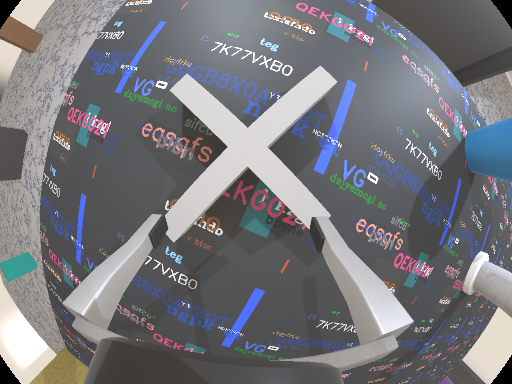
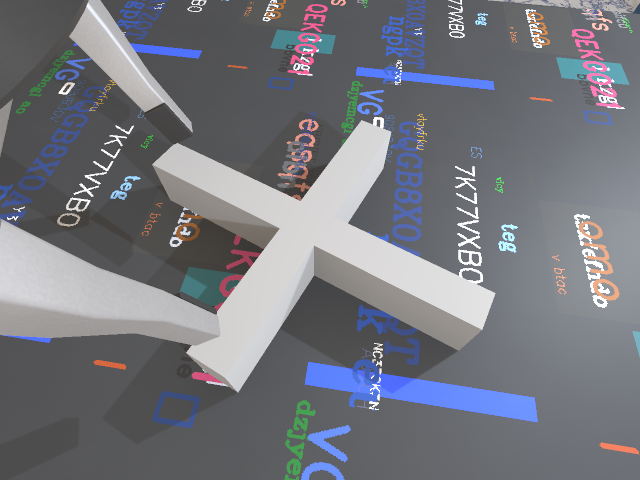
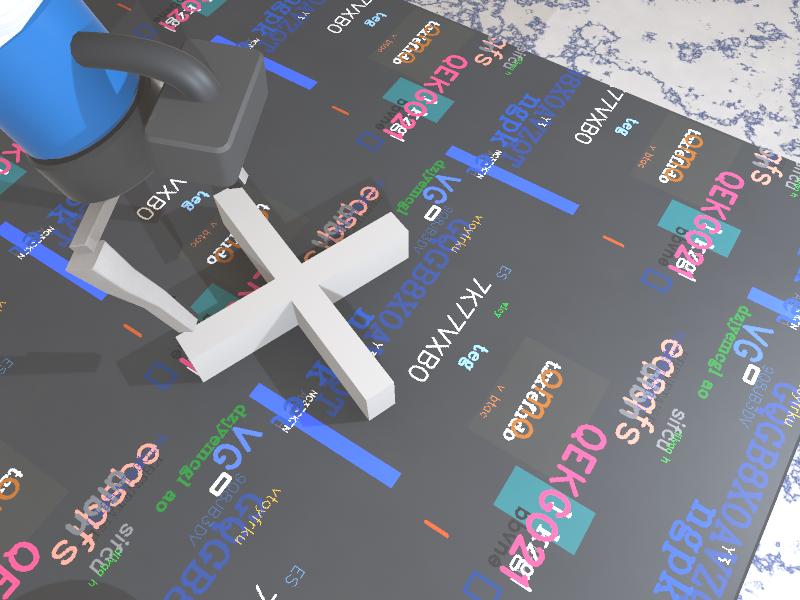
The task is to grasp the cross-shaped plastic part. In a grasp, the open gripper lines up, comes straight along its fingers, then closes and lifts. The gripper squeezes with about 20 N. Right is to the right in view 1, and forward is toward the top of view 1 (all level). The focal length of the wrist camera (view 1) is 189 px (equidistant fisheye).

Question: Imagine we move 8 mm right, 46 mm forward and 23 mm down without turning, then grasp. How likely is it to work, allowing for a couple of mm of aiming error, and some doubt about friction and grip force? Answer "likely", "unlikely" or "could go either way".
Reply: likely

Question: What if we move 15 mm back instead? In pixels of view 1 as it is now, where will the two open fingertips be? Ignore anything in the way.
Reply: (169, 244) and (308, 247)

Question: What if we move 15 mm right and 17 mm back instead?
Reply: (191, 248) and (330, 247)

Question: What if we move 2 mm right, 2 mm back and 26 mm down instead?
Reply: (184, 216) and (302, 217)
